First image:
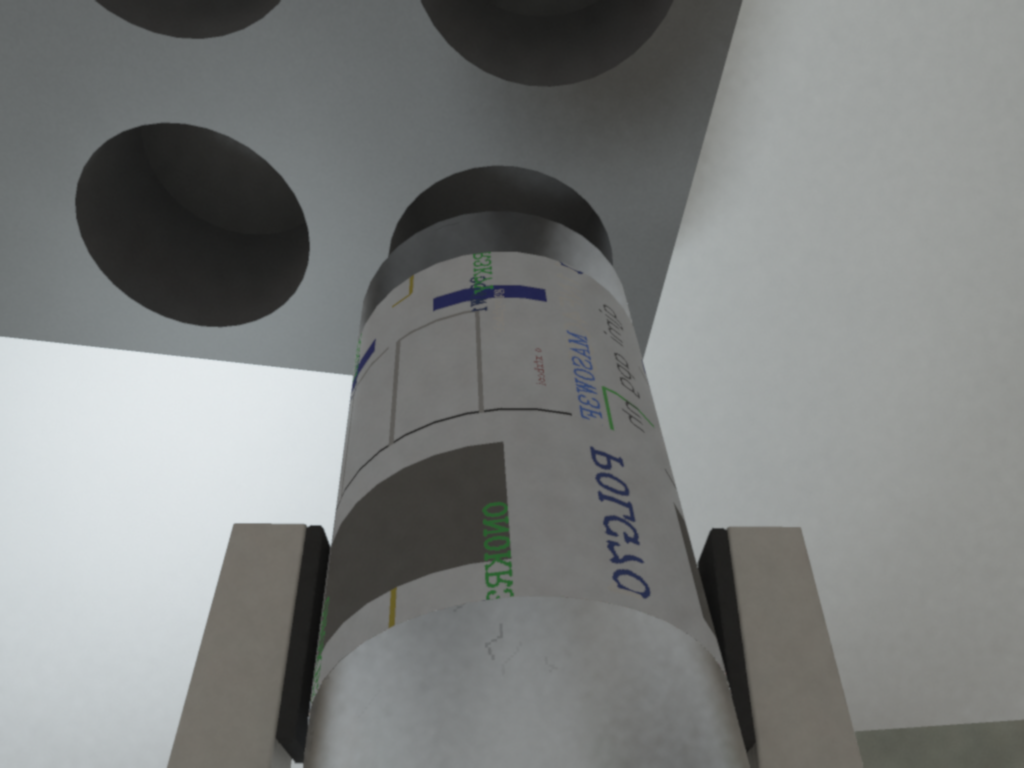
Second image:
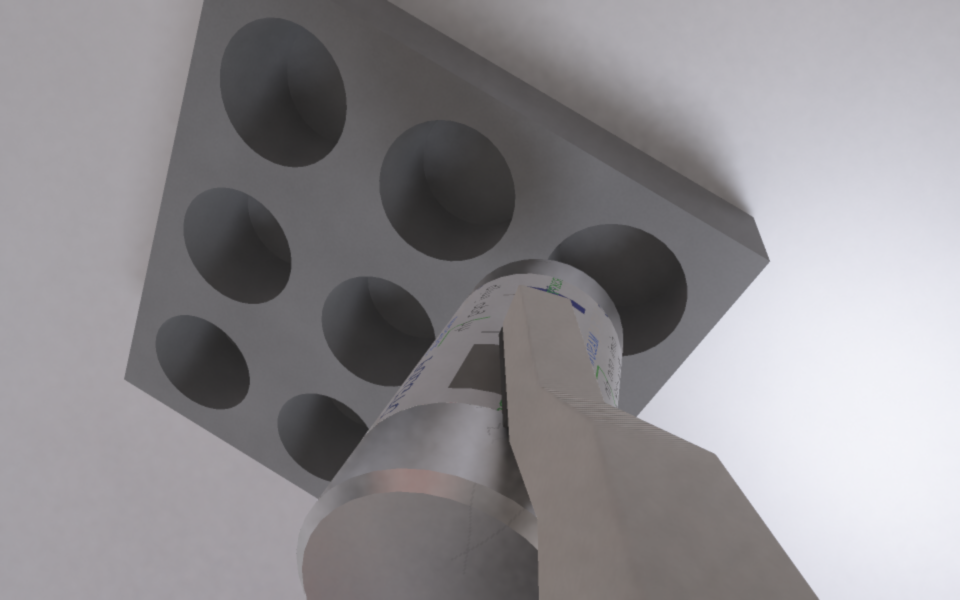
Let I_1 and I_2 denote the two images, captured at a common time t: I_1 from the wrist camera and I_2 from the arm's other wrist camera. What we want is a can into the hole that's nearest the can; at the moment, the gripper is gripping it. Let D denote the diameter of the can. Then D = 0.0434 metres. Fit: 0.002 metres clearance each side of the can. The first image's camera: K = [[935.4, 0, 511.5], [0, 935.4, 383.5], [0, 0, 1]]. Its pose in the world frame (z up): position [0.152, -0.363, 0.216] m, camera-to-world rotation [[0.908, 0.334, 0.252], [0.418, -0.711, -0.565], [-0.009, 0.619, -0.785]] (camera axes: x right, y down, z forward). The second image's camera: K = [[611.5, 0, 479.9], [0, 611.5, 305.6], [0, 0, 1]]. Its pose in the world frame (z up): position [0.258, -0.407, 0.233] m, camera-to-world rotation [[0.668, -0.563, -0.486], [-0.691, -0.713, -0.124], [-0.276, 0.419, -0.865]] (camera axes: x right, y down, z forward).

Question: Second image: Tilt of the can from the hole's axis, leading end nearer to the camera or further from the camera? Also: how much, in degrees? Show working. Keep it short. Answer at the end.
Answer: If it were straight, the can would be seen about 30° from end-on
It's seen about 26° from end-on
Its back end leans 30 - 26 = 4° nearer to the camera, so its leading end points further from the camera
Final answer: 4° further

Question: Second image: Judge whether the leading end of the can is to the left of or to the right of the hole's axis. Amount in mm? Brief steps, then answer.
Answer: Leading end at (540, 333), hole at (611, 293)
Gap along the axis ≈ 43.6 mm
Pushed straight in, it lands at (565, 273)
Its miss has a component of 49.4 px to the left
Scale that way ≈ 3.07 px/mm
Offset = 49.4 / 3.07 = 16.1 mm
Final answer: 16.1 mm left

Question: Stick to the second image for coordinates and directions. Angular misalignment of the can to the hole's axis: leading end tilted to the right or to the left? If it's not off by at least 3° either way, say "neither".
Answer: neither
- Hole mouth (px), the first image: (500, 269)
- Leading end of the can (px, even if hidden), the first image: (494, 323)
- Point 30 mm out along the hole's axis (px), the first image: (497, 353)
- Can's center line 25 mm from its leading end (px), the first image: (501, 424)
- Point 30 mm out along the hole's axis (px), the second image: (601, 335)
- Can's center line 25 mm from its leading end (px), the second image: (523, 377)
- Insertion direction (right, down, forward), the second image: [0.28, -0.42, 0.87]
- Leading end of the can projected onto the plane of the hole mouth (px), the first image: (500, 200)
